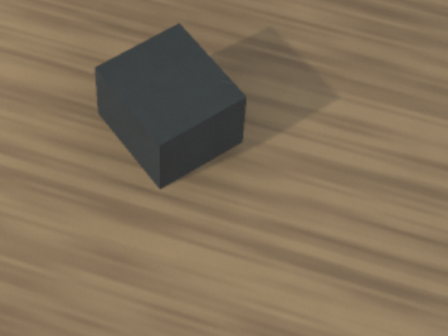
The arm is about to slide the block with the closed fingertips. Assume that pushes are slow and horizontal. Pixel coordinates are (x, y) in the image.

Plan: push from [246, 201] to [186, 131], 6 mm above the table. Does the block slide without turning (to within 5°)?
Yes
